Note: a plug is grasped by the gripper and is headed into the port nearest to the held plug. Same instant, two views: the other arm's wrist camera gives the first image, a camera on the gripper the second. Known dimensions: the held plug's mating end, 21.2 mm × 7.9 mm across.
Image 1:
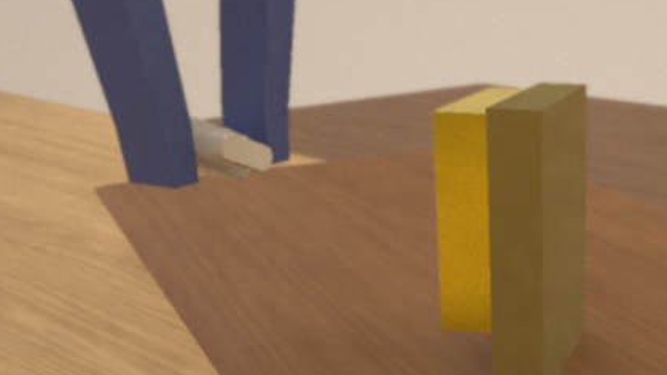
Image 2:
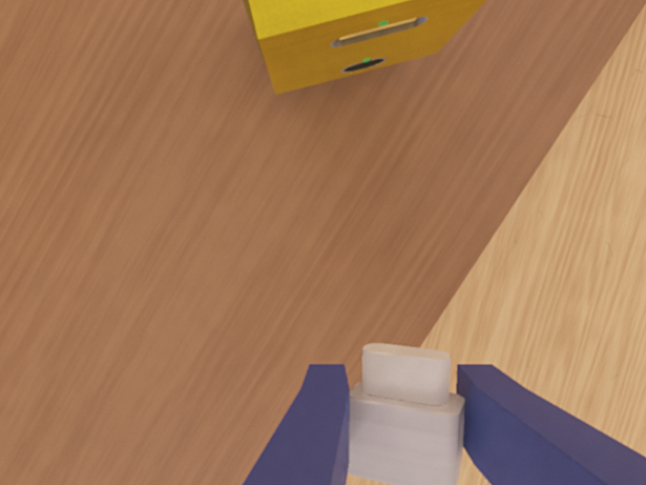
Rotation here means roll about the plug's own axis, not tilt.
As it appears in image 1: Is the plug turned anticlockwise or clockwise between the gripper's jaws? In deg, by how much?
24° clockwise

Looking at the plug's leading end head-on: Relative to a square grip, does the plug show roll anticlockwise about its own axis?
No
